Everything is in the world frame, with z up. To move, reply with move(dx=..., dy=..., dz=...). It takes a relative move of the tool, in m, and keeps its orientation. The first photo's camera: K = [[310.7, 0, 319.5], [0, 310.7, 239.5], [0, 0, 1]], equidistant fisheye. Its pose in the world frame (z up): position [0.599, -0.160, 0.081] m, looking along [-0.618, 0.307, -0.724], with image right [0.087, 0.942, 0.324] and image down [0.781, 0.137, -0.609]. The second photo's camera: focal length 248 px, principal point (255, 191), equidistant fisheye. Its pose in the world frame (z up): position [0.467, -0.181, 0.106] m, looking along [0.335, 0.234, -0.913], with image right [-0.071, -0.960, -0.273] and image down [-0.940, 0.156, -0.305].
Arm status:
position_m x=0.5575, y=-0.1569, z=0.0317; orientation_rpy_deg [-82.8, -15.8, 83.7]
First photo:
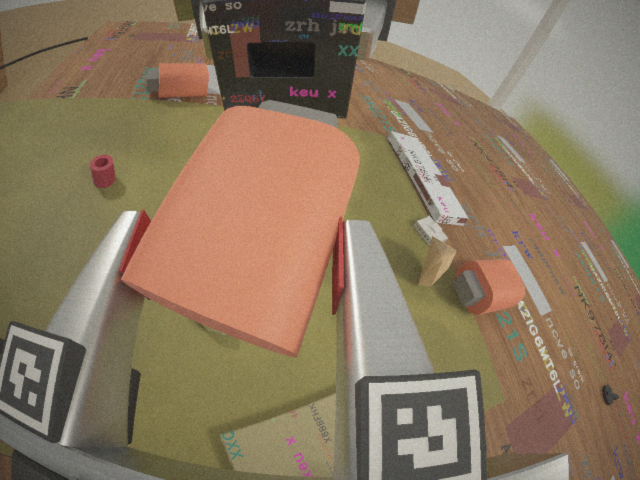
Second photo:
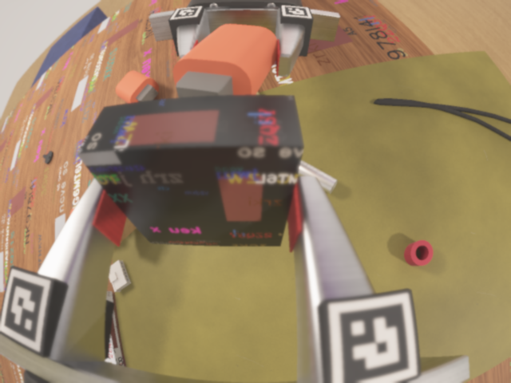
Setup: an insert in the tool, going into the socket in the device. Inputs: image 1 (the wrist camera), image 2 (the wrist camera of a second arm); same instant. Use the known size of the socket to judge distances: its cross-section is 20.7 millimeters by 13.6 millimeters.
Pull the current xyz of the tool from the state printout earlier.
x=0.5575, y=-0.1569, z=0.0317

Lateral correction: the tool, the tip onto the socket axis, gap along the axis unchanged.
move(dx=-0.0005, dy=-0.0072, dz=-0.0017)

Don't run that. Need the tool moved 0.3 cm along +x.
move(dx=0.0030, dy=0.0000, dz=0.0000)
